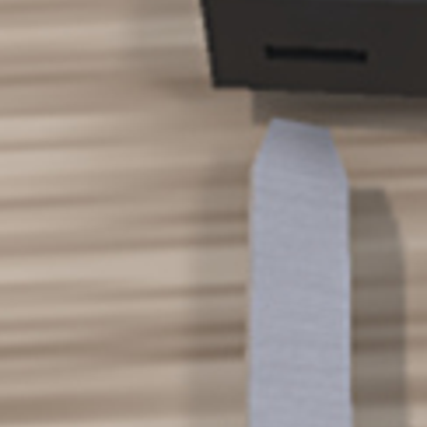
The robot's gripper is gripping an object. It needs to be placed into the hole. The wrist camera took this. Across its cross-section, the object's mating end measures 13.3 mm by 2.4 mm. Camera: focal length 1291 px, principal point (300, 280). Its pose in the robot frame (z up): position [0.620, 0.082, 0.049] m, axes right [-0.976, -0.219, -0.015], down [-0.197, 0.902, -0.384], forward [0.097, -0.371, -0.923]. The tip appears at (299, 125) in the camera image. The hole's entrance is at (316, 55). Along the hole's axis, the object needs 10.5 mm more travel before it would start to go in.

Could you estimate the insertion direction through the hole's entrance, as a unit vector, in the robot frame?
[0.16, -0.99, 0.00]

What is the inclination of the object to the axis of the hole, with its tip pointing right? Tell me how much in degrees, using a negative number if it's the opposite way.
-3

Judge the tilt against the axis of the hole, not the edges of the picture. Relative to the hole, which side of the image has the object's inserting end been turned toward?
Left

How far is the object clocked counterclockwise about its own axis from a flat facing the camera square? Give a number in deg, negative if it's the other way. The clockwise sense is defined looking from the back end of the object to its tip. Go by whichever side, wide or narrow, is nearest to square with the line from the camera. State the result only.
-20

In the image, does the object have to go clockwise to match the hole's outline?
No.

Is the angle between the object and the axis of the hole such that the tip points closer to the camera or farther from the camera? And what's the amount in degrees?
1° farther

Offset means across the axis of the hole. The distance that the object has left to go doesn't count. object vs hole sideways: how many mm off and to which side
2 mm, left

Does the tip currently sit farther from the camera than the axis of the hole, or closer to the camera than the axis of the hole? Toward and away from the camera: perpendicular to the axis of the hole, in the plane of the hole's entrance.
Farther

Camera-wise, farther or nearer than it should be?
Farther

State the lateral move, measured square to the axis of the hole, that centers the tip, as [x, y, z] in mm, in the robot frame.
[-1.7, -0.3, 1.4]

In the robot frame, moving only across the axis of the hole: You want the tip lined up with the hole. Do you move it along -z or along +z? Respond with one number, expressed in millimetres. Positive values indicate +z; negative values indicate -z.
1
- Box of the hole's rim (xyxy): [264, 45, 368, 64]
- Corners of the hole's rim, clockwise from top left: (264, 45), (368, 50), (367, 64), (265, 59)
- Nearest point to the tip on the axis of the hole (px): (312, 120)
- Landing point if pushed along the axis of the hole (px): (304, 59)
